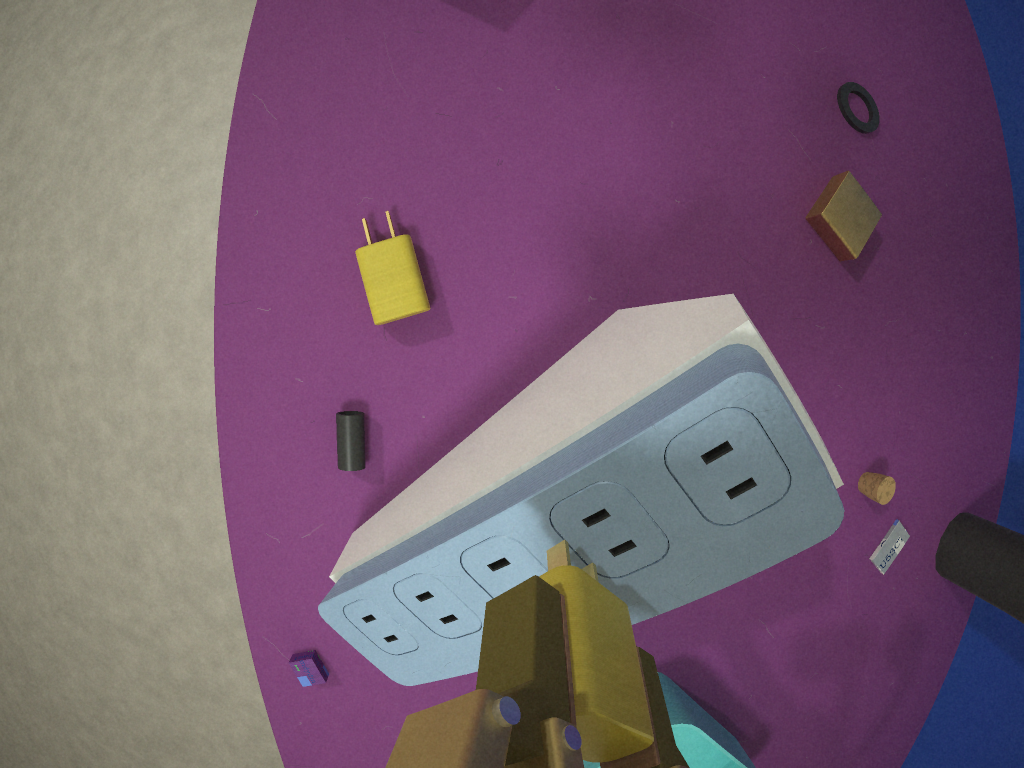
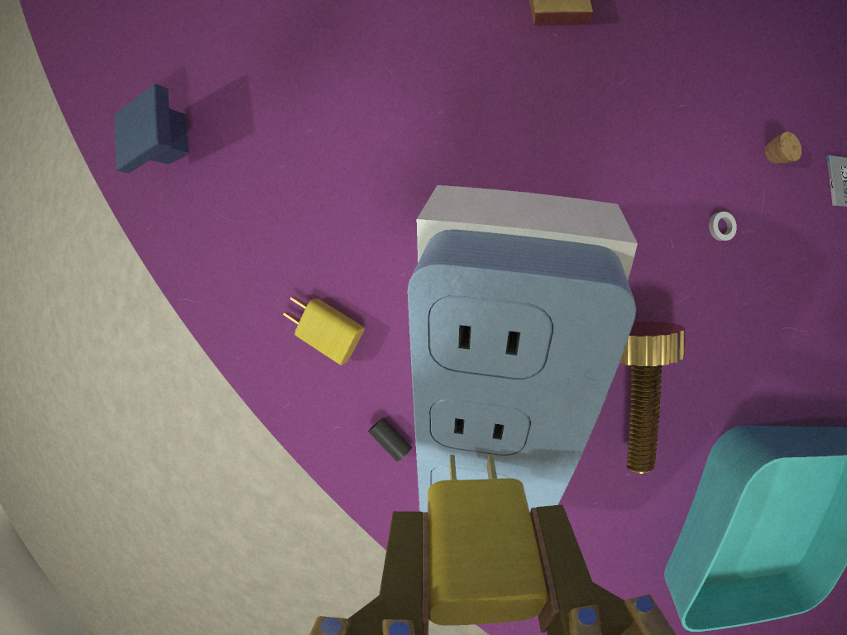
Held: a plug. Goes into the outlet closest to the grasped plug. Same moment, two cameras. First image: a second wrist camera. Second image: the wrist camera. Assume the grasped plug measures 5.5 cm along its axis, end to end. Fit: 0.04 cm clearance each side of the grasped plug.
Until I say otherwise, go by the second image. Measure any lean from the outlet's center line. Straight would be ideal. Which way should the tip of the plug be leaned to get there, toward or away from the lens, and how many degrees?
Toward the lens, 11°
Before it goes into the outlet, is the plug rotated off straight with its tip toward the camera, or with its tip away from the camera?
It's rotated with its tip away from the camera.
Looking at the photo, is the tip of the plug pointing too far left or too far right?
It's pointing too far left.
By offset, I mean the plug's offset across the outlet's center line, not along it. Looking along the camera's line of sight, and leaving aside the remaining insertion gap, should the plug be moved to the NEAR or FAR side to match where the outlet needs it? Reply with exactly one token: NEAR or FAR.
NEAR
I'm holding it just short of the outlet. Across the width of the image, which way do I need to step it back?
To the right.
